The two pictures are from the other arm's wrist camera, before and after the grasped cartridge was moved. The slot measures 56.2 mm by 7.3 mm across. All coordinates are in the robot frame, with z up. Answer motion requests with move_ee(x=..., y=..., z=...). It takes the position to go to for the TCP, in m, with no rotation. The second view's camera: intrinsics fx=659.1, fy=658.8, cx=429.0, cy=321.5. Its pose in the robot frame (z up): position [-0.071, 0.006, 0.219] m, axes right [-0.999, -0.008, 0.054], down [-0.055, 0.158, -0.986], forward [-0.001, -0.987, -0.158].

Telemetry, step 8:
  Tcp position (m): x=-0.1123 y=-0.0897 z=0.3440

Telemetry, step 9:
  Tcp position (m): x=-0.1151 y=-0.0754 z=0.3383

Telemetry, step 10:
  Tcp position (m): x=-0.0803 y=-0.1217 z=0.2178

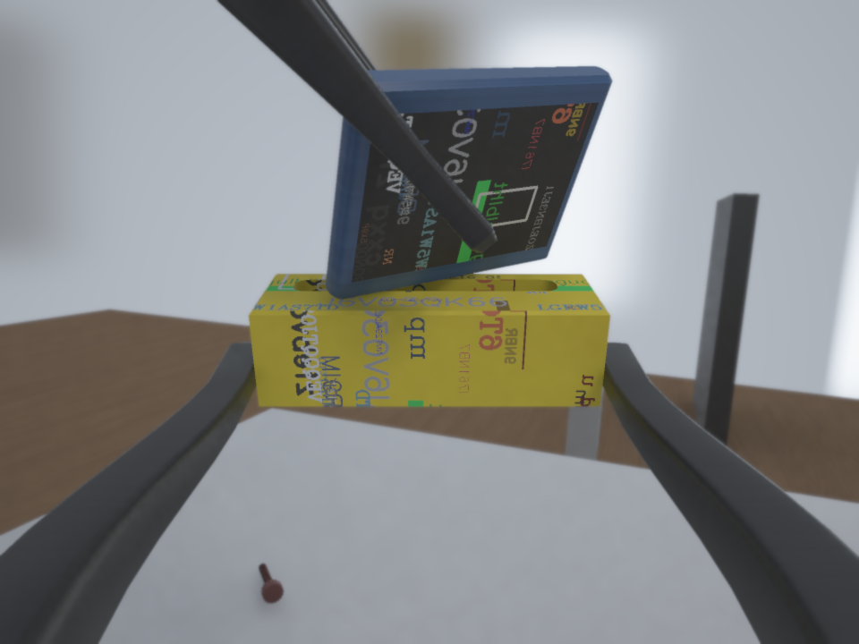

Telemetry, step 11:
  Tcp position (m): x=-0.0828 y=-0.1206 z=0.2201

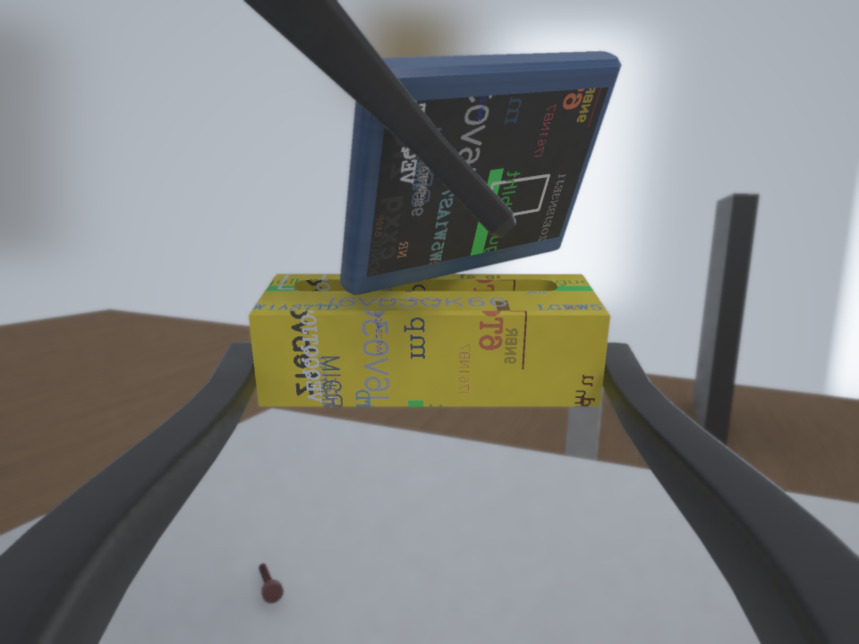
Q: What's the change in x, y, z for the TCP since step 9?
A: x=0.0323 y=-0.0452 z=-0.1182
